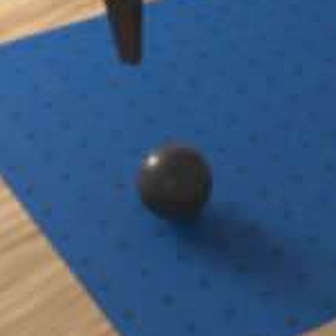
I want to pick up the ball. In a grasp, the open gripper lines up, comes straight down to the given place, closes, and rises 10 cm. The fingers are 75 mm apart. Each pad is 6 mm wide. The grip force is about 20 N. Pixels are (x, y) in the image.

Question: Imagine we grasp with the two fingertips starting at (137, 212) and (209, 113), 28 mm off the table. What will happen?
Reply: It slips out of the fingers as they lift.
